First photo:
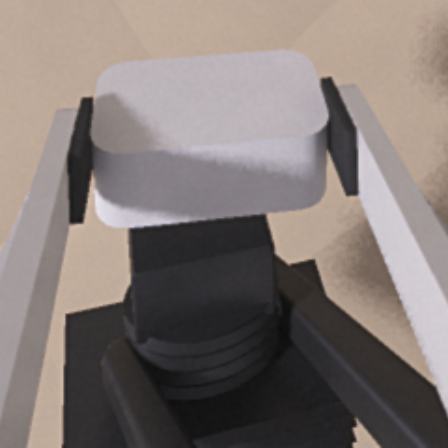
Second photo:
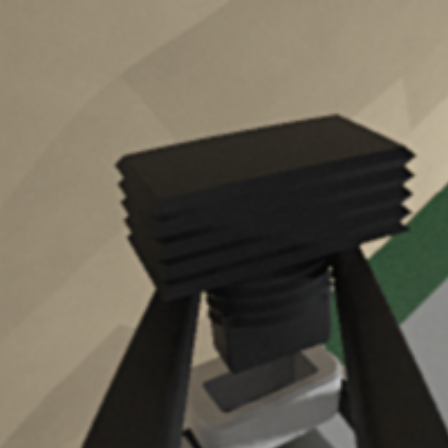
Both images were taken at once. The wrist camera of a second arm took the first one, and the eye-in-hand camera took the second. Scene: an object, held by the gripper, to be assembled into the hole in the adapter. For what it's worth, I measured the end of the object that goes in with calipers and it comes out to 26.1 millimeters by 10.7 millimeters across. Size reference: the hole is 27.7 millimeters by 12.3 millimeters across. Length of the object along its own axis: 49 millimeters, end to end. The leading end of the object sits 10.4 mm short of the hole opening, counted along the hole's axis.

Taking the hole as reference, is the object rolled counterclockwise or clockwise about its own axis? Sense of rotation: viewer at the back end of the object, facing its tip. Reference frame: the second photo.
Clockwise

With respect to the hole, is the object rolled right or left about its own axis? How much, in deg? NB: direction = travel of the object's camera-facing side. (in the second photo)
Left, 6°

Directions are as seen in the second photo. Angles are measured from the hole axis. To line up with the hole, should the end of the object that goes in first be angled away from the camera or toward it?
away

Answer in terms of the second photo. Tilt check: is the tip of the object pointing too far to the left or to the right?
right

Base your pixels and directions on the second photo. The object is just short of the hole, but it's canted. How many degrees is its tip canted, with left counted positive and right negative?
-2°

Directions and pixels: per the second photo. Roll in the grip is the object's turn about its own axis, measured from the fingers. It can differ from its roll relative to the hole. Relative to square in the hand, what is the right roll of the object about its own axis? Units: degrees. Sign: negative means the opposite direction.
26

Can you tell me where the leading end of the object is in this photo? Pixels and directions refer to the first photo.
(200, 233)

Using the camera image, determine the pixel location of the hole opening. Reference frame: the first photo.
(212, 178)

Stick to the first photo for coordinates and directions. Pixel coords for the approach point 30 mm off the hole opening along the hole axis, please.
(215, 308)

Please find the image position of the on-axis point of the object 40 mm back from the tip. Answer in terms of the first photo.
(205, 388)

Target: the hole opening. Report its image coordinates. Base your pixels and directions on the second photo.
(261, 377)

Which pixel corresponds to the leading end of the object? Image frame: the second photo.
(272, 345)

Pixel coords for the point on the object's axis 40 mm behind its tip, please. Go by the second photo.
(265, 189)

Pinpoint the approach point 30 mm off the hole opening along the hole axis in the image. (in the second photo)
(258, 277)

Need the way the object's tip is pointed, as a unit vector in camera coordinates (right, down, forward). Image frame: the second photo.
[0.04, 0.86, 0.52]

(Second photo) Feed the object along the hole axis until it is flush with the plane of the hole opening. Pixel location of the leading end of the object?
(272, 377)

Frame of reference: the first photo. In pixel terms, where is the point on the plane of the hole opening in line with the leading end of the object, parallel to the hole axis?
(199, 186)
